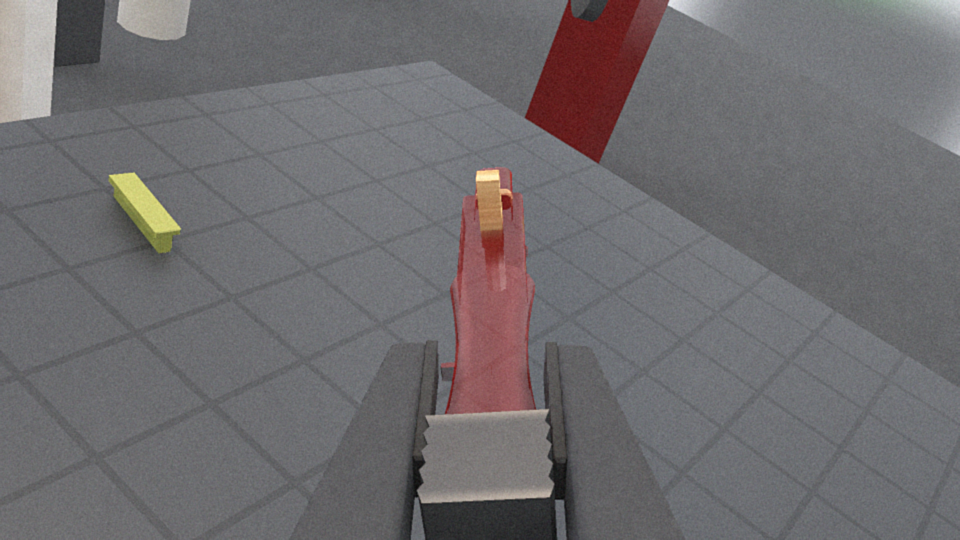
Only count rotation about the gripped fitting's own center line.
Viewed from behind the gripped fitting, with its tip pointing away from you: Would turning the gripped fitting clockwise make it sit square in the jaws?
Yes
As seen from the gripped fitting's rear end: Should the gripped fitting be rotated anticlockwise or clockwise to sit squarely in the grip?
Clockwise
